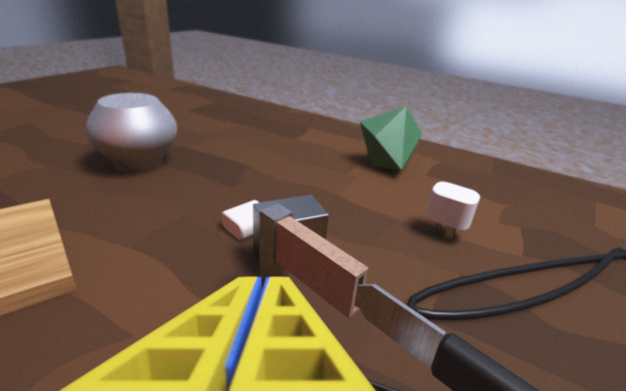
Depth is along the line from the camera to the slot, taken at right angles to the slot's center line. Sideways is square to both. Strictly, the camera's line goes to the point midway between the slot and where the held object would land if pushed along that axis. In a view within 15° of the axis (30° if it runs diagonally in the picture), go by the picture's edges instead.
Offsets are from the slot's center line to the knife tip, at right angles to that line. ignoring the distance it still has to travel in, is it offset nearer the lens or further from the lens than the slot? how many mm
nearer the lens, 12.4 mm
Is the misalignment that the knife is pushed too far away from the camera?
No
